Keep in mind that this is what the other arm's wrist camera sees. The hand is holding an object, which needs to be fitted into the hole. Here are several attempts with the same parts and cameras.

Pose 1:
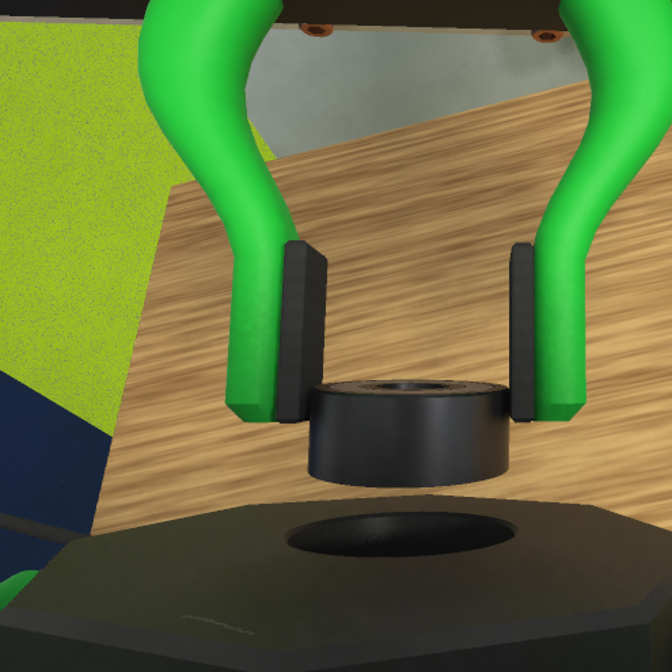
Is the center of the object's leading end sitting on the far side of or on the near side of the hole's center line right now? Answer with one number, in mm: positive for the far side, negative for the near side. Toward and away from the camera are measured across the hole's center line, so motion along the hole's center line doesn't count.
6
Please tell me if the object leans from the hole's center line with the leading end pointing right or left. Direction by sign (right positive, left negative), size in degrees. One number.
0
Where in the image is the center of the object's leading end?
(410, 467)
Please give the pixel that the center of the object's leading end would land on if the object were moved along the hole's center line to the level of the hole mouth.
(409, 521)

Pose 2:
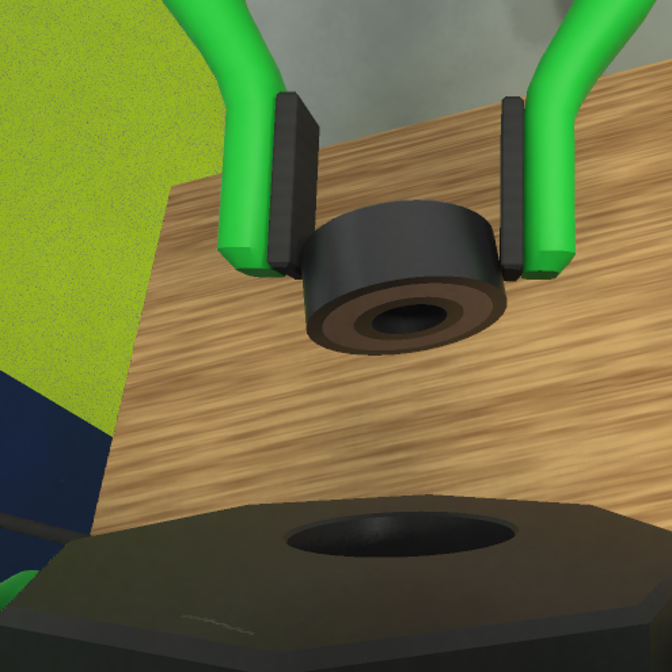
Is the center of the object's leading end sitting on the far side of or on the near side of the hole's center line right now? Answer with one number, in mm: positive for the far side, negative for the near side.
2
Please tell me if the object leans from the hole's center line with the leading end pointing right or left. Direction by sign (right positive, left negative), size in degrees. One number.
9
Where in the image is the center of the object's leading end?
(409, 319)
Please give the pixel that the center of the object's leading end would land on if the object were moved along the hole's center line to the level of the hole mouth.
(404, 526)

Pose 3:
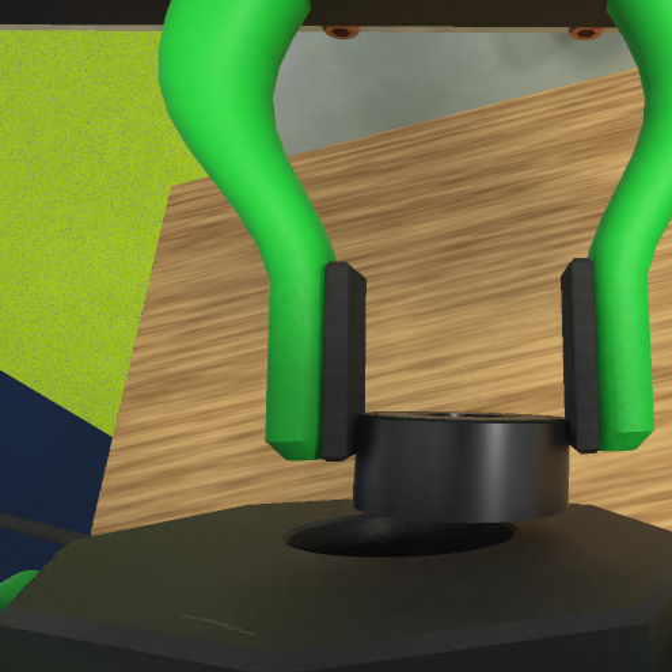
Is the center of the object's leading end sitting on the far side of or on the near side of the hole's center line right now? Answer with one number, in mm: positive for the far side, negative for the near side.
-1
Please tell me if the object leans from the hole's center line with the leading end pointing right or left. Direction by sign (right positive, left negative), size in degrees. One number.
-2
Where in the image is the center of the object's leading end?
(461, 503)
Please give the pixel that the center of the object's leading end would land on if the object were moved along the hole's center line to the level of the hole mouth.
(461, 531)

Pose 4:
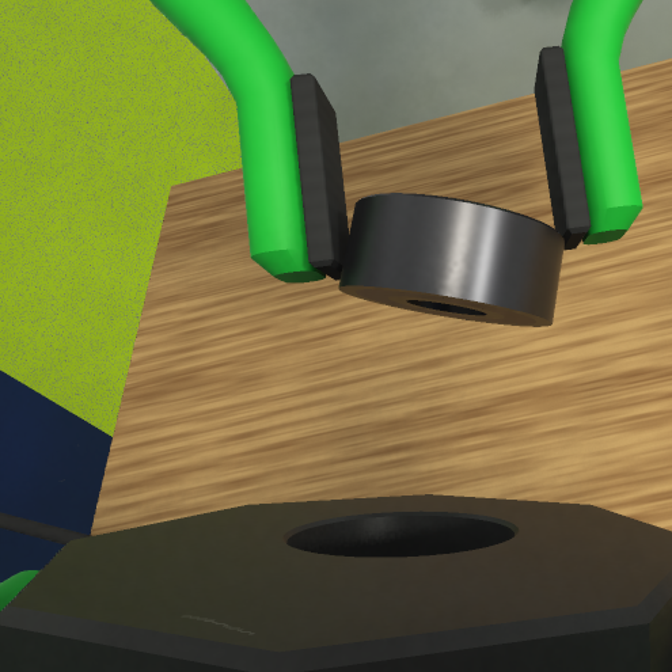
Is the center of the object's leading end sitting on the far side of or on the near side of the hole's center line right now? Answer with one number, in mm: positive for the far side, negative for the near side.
-4
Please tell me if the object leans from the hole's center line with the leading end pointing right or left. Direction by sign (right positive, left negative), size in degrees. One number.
-9
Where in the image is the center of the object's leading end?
(446, 308)
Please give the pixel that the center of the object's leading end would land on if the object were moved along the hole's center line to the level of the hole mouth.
(442, 538)

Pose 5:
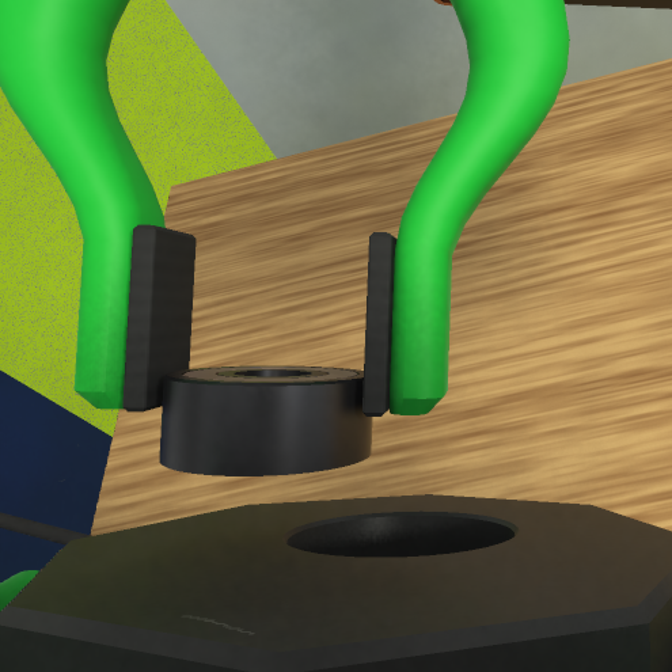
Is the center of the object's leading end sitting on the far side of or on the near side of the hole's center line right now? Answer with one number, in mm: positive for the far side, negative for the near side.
9
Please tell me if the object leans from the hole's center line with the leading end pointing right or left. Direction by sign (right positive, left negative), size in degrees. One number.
0
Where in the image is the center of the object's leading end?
(269, 454)
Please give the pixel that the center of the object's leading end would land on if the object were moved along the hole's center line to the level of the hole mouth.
(266, 522)

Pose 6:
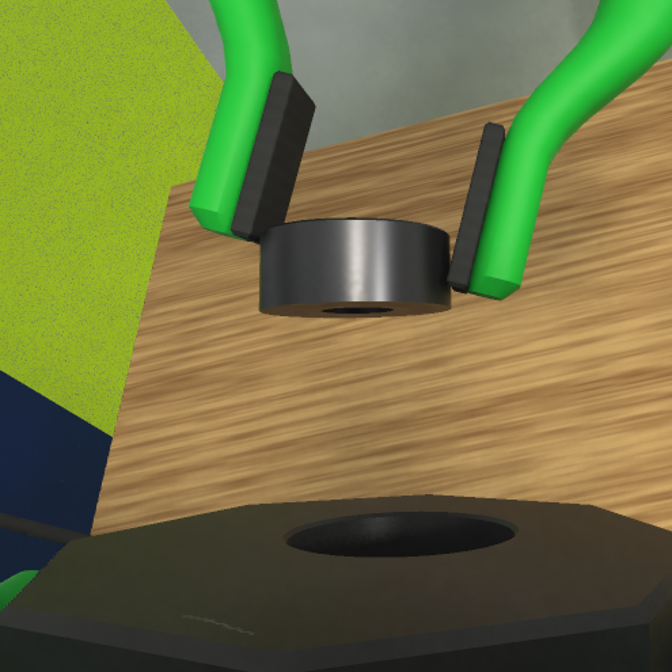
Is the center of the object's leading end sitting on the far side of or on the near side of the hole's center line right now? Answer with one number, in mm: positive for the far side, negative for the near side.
9
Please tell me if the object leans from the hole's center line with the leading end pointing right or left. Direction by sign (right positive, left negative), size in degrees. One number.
2
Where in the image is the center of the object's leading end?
(358, 310)
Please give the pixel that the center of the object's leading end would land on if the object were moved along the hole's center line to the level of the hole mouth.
(350, 517)

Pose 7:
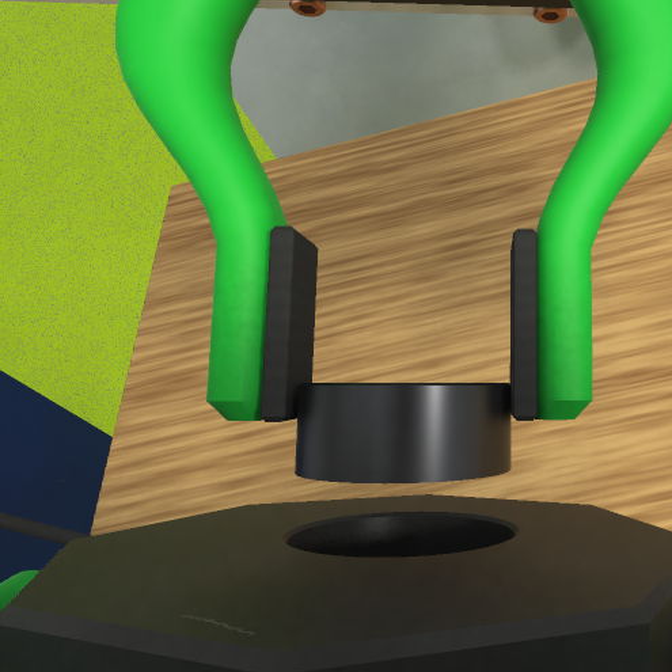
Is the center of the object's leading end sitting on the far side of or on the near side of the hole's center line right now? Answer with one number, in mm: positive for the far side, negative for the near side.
0
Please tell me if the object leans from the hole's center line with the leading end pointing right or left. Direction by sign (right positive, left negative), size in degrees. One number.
0
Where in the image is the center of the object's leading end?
(405, 469)
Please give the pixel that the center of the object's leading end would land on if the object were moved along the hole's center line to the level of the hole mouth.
(403, 531)

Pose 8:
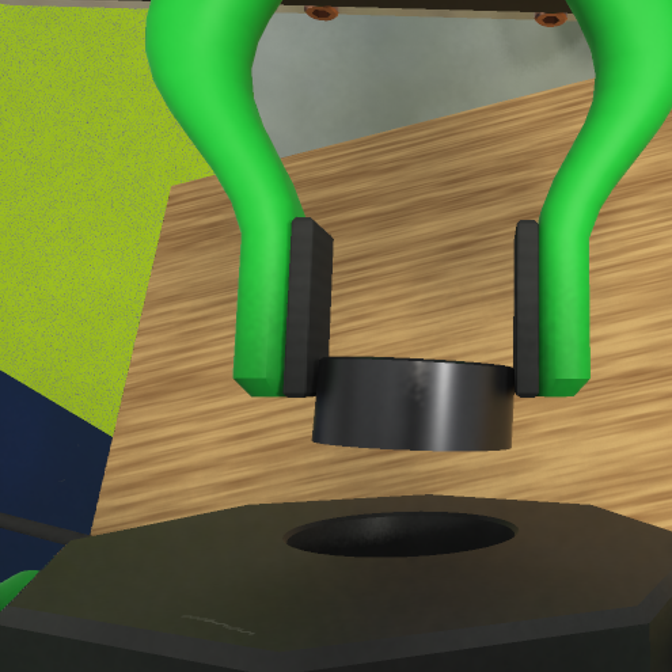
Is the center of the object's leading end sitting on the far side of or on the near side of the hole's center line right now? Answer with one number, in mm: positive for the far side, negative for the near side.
6
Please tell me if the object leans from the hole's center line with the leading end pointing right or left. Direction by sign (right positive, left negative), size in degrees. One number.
-3
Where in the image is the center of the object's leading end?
(413, 443)
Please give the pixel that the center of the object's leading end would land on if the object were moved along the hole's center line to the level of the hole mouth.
(411, 521)
